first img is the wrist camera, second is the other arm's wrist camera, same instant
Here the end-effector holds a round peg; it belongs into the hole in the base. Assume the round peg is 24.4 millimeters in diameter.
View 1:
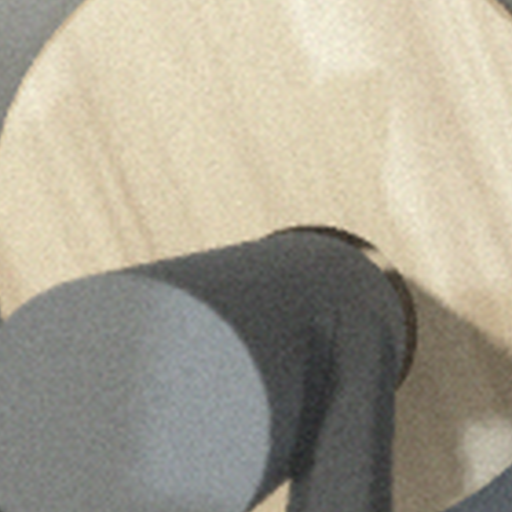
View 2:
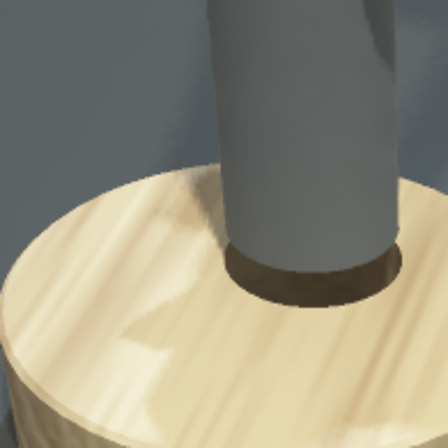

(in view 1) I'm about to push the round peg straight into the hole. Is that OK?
Yes. It's lined up and straight, so push it straight in.
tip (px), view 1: [303, 334]
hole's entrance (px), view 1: [314, 328]
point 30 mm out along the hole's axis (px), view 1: [247, 359]
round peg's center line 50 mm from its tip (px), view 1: [175, 396]
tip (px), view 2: [312, 225]
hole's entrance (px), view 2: [313, 258]
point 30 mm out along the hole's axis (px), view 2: [304, 65]
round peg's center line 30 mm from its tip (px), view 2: [302, 27]
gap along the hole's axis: 5 mm
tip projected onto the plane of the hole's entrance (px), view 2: [314, 257]
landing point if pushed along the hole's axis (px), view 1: [313, 329]
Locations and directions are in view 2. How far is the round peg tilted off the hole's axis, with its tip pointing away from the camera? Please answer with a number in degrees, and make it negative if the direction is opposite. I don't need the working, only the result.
-0.2
